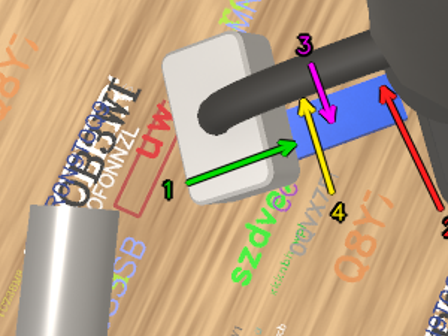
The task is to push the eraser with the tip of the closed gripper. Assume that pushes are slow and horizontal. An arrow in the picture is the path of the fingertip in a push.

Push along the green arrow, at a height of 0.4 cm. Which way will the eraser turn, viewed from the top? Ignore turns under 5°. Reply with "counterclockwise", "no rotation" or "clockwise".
no rotation
